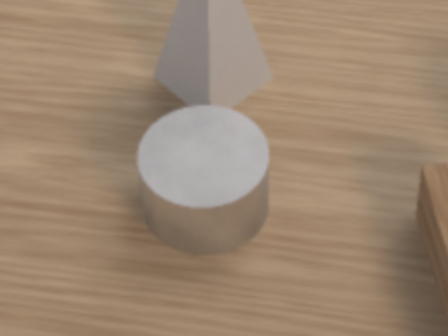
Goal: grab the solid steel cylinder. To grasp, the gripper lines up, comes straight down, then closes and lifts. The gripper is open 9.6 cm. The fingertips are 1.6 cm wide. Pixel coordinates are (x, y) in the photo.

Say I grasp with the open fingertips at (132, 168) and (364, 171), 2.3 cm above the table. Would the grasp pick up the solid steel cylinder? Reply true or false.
true
